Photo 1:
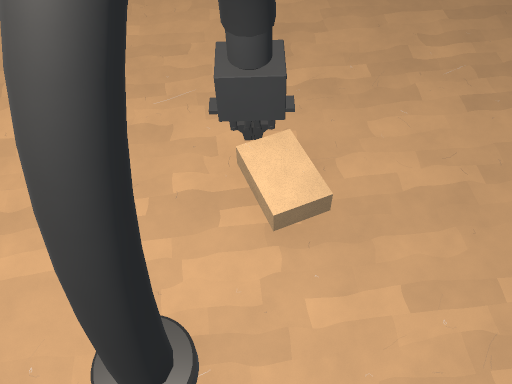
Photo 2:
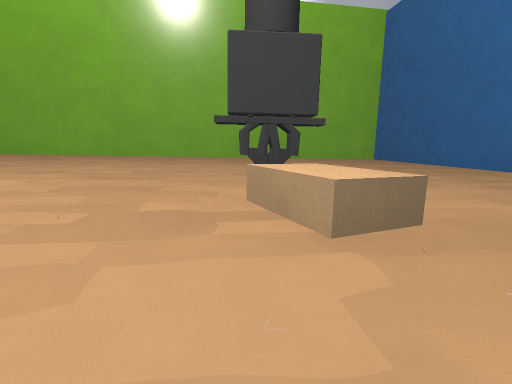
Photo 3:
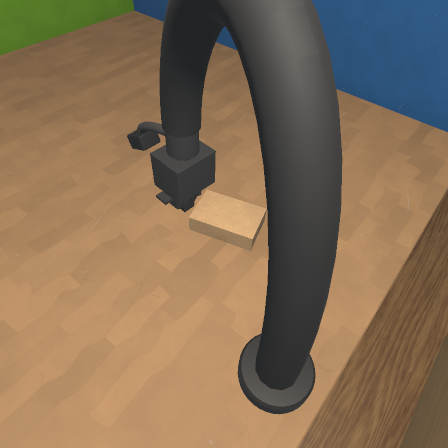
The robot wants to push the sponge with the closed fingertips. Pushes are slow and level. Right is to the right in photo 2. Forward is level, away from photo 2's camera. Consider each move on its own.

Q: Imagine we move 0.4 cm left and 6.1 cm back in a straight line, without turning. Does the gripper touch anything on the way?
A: Yes

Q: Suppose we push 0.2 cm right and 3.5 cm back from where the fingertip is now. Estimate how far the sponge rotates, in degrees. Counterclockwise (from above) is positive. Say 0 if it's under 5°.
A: 8

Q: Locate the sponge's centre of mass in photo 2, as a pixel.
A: (321, 190)

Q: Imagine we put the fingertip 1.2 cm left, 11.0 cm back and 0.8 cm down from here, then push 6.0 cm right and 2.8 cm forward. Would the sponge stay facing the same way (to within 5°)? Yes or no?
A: No

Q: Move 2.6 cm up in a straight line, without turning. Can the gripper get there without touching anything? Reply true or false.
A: true

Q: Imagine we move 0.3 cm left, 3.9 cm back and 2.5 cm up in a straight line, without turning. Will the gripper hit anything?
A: Yes
